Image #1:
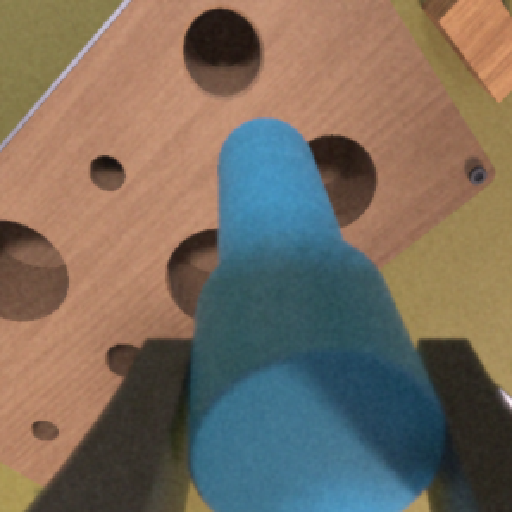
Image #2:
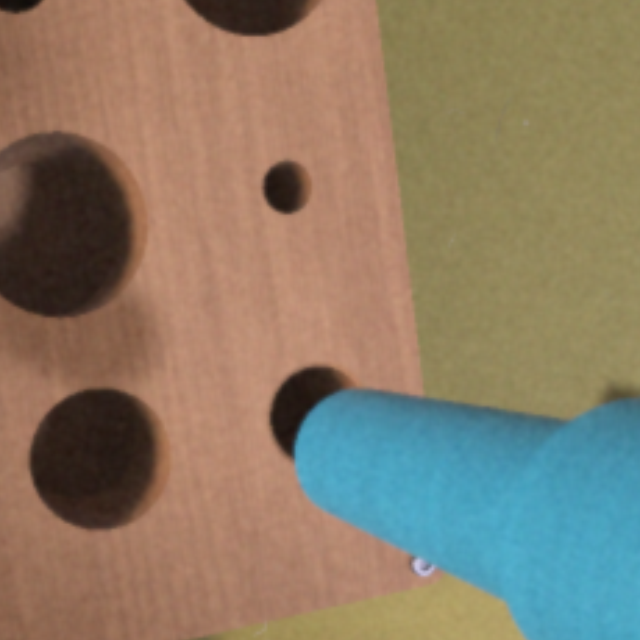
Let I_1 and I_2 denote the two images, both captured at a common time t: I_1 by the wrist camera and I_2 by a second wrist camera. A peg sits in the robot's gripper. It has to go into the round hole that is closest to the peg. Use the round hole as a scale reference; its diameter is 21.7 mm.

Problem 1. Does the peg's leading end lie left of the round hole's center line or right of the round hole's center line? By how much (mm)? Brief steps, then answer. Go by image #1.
Leading end at (265, 165), round hole at (222, 54)
Gap along the axis ≈ 55.3 mm
Pushed straight in, it lands at (253, 103)
Its miss has a component of 28.8 px right
Scale that way ≈ 3.52 px/mm
Offset = 28.8 / 3.52 = 8.2 mm
Answer: Right, 8.2 mm

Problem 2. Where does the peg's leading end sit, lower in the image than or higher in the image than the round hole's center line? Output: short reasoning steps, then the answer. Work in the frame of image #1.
Leading end at (265, 165), round hole at (222, 54)
Gap along the axis ≈ 55.3 mm
Pushed straight in, it lands at (253, 103)
Its miss has a component of 49.7 px down in the image
Scale that way ≈ 3.89 px/mm
Offset = 49.7 / 3.89 = 12.8 mm
Answer: Lower
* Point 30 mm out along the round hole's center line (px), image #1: (223, 78)
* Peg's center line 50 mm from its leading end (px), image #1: (283, 266)
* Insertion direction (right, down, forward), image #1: [-0.10, -0.63, 0.77]
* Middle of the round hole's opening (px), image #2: (319, 415)
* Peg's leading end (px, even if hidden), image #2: (353, 452)
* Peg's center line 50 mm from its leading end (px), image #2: (525, 507)
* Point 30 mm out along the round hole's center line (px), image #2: (376, 430)
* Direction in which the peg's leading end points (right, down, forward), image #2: [-0.16, -0.15, 0.98]
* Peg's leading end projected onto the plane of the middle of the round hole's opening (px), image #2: (252, 420)
